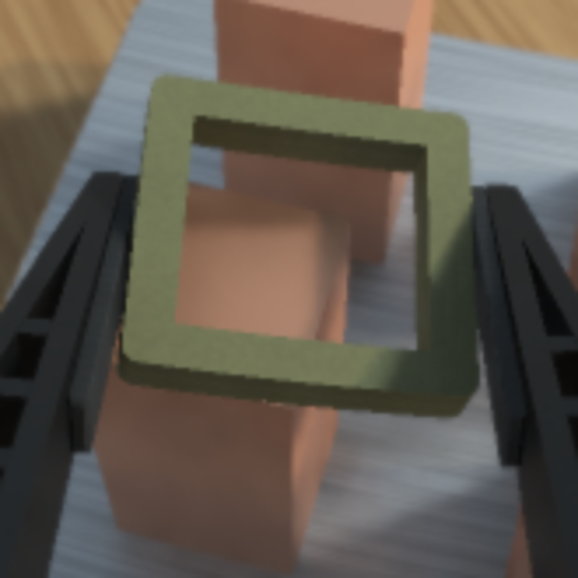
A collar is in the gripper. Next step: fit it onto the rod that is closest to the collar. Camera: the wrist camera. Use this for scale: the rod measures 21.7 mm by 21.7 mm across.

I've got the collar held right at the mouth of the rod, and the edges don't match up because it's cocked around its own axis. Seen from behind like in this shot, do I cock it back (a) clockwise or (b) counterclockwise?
a

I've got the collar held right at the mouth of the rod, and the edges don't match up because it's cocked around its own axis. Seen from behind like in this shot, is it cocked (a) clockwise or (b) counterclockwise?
b

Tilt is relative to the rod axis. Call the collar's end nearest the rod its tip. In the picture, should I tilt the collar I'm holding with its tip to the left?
No

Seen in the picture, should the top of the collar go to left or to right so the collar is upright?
left

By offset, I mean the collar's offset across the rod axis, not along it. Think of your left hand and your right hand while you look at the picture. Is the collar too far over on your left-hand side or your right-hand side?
It's too far over on the right-hand side.

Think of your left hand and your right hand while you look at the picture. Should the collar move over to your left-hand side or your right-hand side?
It should move over to the left-hand side.

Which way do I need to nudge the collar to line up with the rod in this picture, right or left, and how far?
Left, 8 mm
